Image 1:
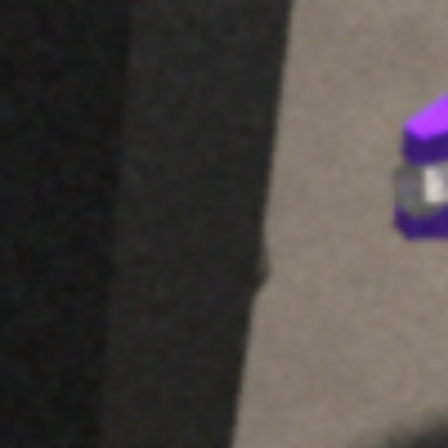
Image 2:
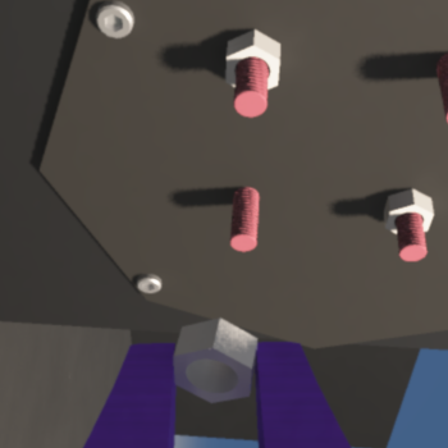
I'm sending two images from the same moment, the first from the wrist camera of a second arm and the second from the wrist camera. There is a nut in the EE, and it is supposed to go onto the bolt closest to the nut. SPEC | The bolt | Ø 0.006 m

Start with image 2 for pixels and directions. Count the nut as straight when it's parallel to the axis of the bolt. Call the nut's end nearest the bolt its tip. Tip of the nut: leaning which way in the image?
Right

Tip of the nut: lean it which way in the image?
Left

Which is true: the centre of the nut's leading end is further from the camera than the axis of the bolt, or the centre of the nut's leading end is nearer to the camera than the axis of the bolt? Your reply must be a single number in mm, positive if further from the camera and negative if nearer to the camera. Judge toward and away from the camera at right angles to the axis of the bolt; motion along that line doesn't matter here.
-3

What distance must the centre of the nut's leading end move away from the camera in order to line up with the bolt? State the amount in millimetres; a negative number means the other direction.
3

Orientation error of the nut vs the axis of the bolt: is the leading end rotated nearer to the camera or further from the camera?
further

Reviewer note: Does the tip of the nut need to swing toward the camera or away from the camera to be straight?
The tip needs to swing 9° toward the camera.
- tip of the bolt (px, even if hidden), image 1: [171, 252]
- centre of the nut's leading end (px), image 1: [409, 186]
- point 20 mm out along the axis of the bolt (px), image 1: [268, 218]
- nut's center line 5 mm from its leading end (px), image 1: [431, 183]
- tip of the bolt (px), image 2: [250, 104]
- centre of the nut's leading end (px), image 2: [219, 345]
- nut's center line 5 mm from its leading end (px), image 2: [212, 375]
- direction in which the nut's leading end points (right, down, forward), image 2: [0.18, -0.68, 0.71]
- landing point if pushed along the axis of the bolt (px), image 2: [240, 92]
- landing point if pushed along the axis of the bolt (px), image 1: [180, 269]
